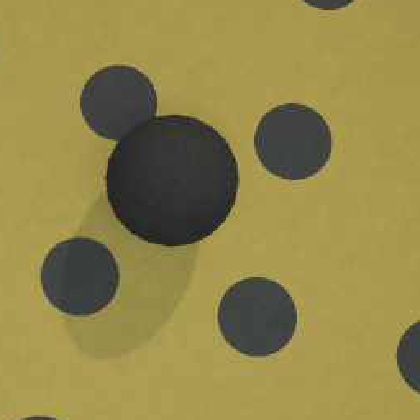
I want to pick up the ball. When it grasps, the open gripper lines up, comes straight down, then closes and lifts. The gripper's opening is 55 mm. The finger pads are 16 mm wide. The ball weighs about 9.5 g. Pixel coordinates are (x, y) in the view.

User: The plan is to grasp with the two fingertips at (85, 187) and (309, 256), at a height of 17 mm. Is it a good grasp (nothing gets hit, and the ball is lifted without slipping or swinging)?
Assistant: Yes.
